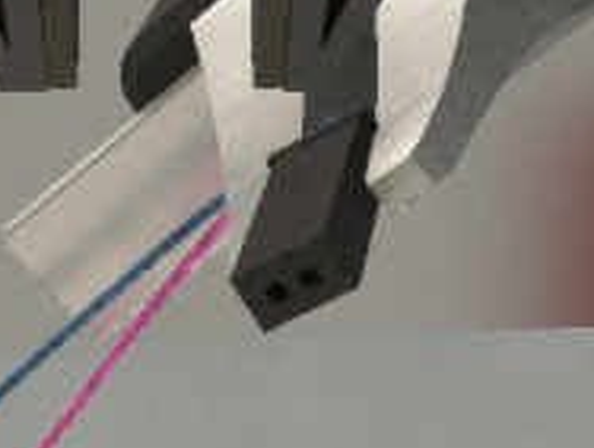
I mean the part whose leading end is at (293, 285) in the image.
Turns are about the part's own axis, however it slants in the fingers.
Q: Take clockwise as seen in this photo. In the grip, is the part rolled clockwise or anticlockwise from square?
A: Clockwise
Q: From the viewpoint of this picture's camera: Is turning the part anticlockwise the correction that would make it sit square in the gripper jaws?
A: Yes
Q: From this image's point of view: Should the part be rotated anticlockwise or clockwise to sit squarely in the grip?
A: Anticlockwise
